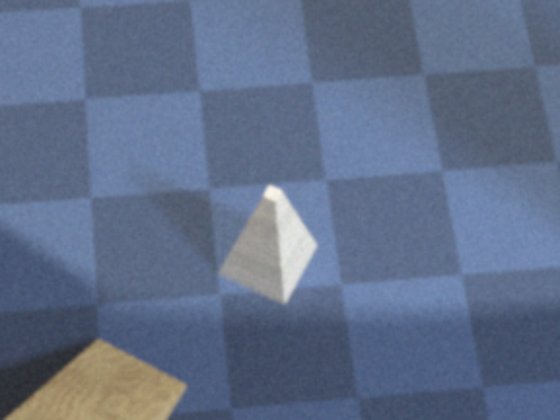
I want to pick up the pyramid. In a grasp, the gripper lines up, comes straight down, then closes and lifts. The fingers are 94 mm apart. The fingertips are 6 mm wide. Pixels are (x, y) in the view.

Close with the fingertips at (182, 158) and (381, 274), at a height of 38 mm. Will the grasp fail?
No
